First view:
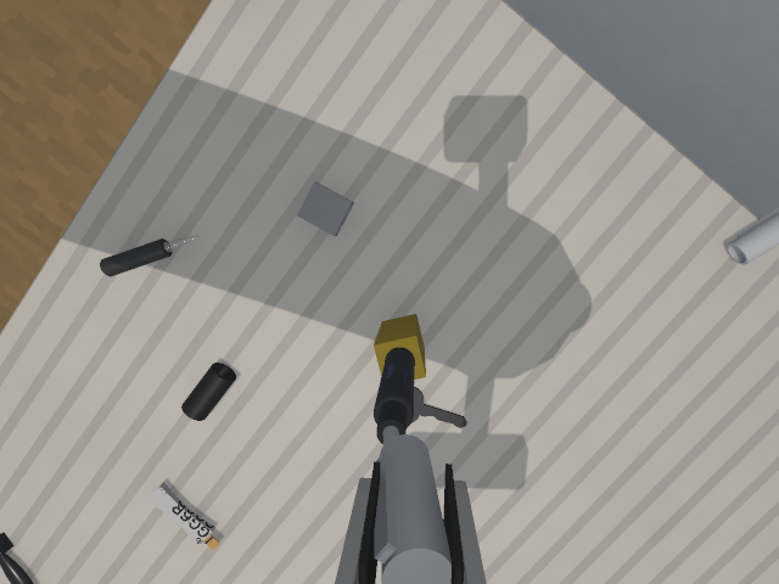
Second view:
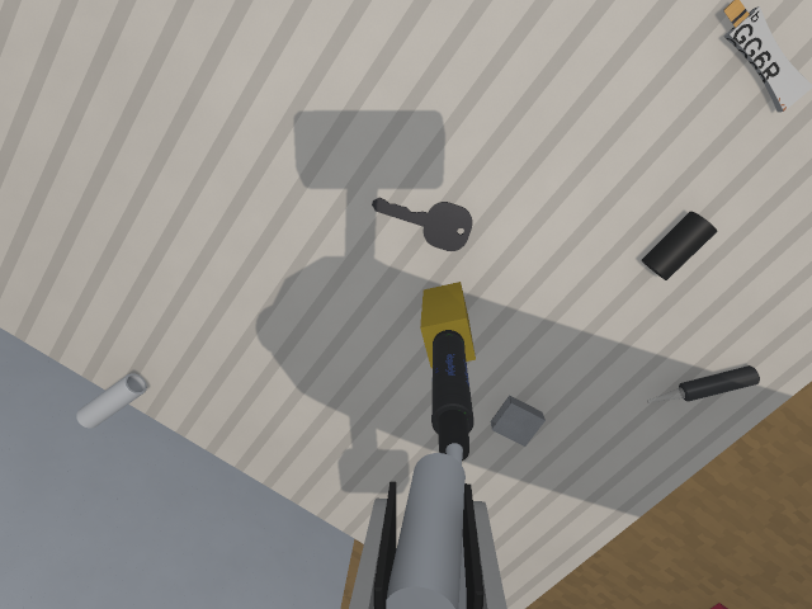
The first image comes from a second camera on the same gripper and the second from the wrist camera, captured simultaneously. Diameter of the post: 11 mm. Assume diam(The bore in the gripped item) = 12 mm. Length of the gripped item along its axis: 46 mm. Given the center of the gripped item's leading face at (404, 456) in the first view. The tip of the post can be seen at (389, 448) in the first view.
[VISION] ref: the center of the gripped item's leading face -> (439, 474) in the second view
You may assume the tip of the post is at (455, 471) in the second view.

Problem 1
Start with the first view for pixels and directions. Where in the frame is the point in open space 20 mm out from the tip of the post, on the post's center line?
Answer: (384, 484)

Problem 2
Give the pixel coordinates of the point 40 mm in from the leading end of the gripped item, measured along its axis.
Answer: (415, 557)

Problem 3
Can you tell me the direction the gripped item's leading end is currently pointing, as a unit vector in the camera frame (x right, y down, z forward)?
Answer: [-0.06, -0.22, 0.97]

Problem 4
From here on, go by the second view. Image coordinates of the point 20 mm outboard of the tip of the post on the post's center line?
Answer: (458, 523)

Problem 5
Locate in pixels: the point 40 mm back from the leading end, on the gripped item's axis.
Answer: (423, 591)

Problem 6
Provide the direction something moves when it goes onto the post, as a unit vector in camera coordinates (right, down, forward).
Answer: [0.04, -0.36, 0.93]

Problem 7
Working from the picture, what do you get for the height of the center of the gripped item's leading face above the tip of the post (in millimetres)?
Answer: 3 mm

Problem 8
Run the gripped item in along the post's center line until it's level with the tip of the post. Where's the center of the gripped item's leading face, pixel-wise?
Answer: (439, 468)

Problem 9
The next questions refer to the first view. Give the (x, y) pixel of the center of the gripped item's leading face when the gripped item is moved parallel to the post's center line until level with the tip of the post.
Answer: (404, 452)

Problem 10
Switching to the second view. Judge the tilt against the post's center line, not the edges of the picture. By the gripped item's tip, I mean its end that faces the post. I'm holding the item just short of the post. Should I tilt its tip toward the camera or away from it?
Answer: Toward the camera.

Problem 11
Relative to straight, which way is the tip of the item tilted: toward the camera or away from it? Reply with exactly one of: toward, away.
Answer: away

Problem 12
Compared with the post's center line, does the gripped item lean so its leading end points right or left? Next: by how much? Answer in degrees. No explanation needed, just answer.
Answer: Right, 5°

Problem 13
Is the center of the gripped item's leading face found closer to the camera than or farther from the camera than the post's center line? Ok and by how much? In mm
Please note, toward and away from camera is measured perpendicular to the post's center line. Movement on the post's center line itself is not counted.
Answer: Closer, 1 mm
